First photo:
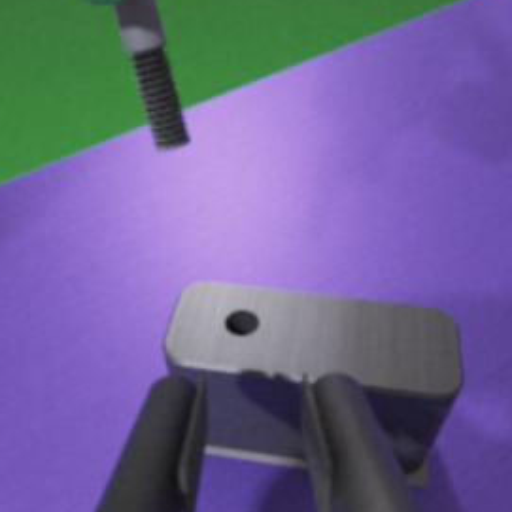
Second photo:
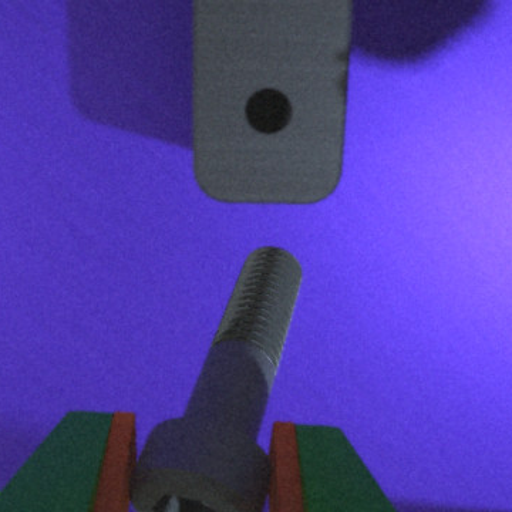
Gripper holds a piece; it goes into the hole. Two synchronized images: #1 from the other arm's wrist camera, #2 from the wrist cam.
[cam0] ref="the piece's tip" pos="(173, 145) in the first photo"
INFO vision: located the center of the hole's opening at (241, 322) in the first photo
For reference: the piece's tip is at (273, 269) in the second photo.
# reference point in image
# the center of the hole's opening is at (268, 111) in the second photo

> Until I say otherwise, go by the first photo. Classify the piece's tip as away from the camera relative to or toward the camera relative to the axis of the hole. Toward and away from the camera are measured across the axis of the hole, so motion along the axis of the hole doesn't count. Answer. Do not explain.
away

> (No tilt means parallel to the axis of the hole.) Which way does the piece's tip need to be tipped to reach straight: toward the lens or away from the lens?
Away from the lens, by 18°.

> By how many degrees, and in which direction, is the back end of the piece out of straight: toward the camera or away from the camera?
18°, away from the camera

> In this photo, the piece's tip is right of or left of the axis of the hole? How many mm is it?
12.4 mm left

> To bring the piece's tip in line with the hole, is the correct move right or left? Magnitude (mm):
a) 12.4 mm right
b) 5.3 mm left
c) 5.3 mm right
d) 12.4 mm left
a

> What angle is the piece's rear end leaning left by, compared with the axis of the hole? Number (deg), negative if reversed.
+9

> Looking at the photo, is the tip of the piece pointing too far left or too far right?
It's pointing too far right.
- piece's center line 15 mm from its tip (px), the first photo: (151, 65)
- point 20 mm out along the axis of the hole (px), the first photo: (240, 267)
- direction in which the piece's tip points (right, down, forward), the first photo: [0.21, 0.82, 0.53]
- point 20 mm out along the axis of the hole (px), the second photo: (276, 128)
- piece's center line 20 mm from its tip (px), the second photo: (236, 380)
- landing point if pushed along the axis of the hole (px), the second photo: (255, 176)
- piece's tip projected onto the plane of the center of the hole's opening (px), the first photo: (194, 310)

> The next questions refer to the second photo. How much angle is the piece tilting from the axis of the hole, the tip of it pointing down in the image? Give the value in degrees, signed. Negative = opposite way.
-13

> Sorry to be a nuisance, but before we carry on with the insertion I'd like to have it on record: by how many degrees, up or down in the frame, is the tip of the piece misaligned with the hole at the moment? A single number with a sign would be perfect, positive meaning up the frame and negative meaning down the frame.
+13°

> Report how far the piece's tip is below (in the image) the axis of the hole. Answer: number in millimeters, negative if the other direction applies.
+13.5
